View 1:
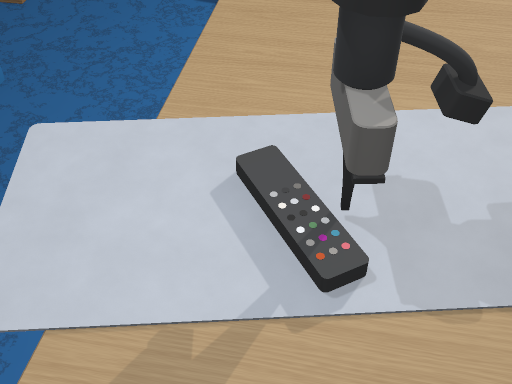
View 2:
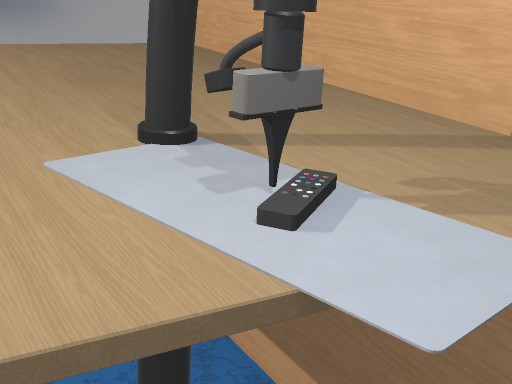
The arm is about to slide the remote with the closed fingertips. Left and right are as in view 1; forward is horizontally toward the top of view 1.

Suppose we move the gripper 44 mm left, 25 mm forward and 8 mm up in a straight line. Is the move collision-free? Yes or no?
No
